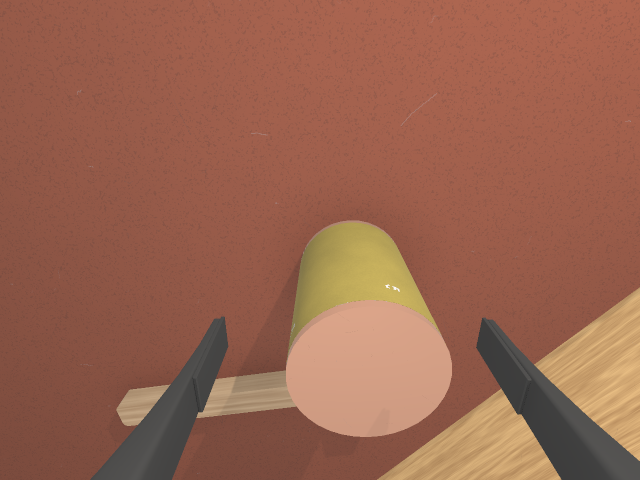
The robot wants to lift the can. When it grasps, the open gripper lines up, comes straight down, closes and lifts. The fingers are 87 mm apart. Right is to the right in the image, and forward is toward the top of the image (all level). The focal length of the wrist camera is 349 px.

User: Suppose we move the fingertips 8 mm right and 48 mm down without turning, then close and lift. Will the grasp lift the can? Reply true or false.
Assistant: false

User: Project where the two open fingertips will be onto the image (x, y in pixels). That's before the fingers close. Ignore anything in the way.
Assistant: (269, 268) and (453, 268)
